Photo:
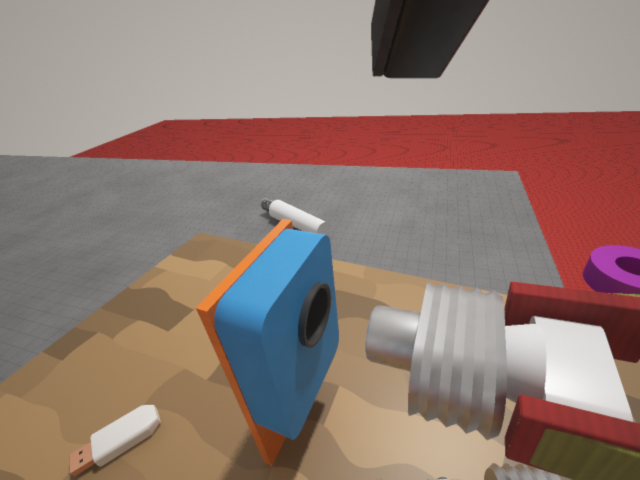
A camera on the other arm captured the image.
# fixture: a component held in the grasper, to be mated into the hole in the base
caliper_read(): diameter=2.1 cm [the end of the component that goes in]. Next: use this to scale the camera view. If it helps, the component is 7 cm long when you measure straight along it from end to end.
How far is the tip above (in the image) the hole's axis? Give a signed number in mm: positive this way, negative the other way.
-1.0

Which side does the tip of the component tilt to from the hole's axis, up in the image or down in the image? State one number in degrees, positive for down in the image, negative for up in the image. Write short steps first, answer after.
Tip at (373, 332)
50 mm back along its center line: (526, 364)
If it were straight, that would be at (524, 373)
The difference has a component of 8.9 px up in the image
At about 3.24 px/mm, that's 8.9 / 3.24 = 2.7 mm
Its tail end leans asin(2.7 / 50) = 3° that way, so its tip points down in the image
Answer: +3

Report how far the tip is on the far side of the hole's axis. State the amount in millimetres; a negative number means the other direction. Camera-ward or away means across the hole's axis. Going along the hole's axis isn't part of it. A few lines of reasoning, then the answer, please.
Tip at (373, 332), hole at (319, 315)
Gap along the axis ≈ 26.4 mm
Pushed straight in, it lands at (310, 315)
Its miss has a component of 7.7 px closer to the camera
Scale that way ≈ 0.82 px/mm
Offset = 7.7 / 0.82 = 9.4 mm
Answer: -9.4

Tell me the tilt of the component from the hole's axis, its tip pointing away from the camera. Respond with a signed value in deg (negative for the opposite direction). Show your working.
Tip at (373, 332)
50 mm back along its center line: (526, 364)
If it were straight, that would be at (524, 373)
The difference has a component of 1.7 px closer to the camera
At about 0.81 px/mm, that's 1.7 / 0.81 = 2.1 mm
Its tail end leans asin(2.1 / 50) = 2° that way, so its tip points farther from the camera
Answer: +2

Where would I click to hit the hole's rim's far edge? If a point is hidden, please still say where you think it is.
(327, 317)

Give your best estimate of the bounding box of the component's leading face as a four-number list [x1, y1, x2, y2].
[365, 306, 379, 359]

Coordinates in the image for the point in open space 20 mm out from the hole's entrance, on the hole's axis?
(362, 326)

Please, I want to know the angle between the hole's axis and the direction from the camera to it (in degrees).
70°

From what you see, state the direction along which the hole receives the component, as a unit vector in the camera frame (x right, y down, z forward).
[-0.91, -0.15, 0.38]

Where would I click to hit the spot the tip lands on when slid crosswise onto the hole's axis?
(377, 330)
